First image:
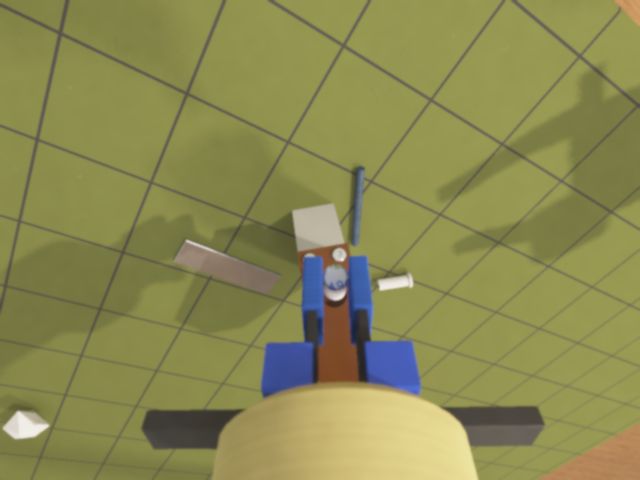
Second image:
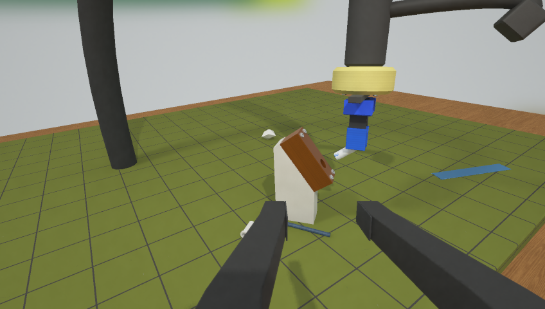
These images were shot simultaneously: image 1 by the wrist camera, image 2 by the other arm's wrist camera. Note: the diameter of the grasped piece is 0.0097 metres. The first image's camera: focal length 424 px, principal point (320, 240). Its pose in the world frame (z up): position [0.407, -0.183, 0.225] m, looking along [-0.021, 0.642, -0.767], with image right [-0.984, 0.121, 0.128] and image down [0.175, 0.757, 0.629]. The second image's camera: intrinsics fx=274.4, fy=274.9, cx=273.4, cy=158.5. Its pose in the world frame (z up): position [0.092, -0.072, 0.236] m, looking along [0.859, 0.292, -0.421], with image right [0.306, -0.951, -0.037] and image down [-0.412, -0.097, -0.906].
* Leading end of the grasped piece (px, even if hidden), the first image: (334, 289)
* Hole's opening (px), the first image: (334, 294)
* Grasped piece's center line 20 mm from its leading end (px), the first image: (335, 282)
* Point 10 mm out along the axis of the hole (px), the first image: (334, 292)
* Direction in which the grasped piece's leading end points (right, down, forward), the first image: [0.02, 0.25, 0.97]
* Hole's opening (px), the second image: (323, 163)
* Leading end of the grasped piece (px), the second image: (335, 156)
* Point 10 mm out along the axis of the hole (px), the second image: (329, 159)
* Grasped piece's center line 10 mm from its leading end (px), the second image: (343, 153)
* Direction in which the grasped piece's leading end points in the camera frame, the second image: [-0.75, 0.45, 0.48]
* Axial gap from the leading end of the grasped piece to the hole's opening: 18.3 mm
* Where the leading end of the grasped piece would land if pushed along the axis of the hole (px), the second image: (323, 163)
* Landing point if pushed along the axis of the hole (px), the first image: (334, 294)
